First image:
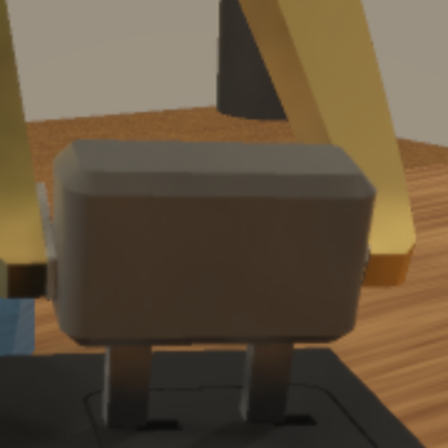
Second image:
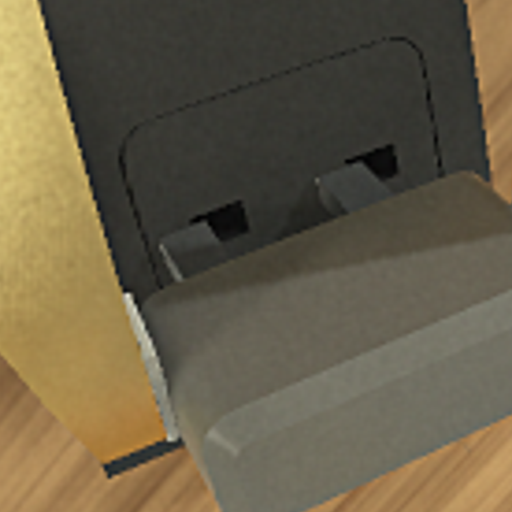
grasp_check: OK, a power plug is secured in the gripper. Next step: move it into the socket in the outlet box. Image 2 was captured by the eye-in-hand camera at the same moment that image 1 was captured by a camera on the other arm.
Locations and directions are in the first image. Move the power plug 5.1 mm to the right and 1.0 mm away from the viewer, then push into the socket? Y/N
No. Tilt the power plug's back end 3° to the left and 9° away from the viewer, pivoting on its leading end. Then make that move, and guide it straight in.

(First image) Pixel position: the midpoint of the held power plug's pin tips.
[193, 420]

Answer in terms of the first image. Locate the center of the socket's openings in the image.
[226, 422]

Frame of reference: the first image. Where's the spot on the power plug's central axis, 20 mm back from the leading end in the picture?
[204, 303]

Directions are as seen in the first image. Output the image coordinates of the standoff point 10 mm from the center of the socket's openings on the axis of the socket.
[229, 362]

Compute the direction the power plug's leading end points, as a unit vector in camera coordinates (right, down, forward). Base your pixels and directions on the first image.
[-0.09, 0.83, 0.55]

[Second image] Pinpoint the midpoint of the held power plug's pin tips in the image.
[263, 209]

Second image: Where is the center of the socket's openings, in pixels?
[298, 195]

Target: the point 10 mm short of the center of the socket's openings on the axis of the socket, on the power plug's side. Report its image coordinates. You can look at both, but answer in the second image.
[328, 223]

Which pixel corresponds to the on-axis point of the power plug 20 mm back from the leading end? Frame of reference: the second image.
[329, 293]

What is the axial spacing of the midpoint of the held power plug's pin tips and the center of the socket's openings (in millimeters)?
0.5 mm

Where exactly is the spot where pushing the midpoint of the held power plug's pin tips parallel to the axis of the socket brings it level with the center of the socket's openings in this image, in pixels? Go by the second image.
[261, 207]

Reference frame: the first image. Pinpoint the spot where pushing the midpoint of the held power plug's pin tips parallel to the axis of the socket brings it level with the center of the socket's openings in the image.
[193, 423]

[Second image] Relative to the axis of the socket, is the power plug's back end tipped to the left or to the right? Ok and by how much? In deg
Right, 2°

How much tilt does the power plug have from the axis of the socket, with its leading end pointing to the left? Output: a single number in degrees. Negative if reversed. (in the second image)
2
